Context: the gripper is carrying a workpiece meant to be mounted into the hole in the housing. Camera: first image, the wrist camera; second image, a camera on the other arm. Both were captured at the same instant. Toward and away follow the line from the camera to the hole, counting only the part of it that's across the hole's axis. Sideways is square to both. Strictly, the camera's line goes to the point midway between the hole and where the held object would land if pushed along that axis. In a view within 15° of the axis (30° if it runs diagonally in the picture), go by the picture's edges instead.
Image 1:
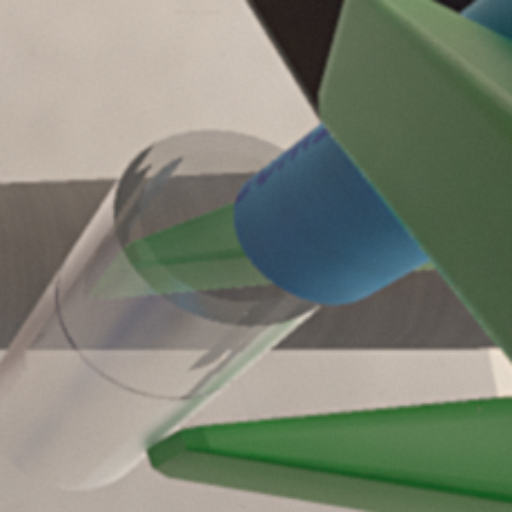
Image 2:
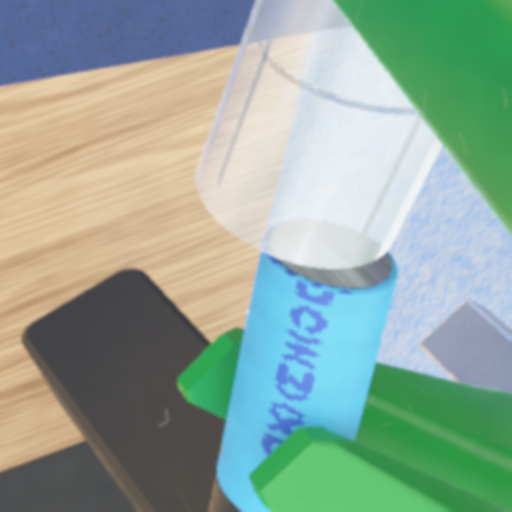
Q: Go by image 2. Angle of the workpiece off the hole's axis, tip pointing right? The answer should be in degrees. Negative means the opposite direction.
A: -7.9
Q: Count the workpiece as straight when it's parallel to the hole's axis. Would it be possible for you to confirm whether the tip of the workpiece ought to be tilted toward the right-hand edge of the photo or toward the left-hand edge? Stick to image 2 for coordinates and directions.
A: It ought to be tilted toward the right-hand edge.
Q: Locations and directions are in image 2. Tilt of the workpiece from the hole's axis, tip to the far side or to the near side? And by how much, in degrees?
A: Far side, 5.8°
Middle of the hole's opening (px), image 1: (229, 224)
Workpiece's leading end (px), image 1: (307, 235)
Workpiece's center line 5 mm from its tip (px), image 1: (350, 206)
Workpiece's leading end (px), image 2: (329, 251)
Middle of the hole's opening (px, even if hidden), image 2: (292, 200)
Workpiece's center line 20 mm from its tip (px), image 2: (292, 414)
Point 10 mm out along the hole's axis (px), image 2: (260, 274)
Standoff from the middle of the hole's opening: 4.3 mm
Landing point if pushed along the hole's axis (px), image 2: (345, 219)
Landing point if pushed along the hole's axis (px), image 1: (284, 258)
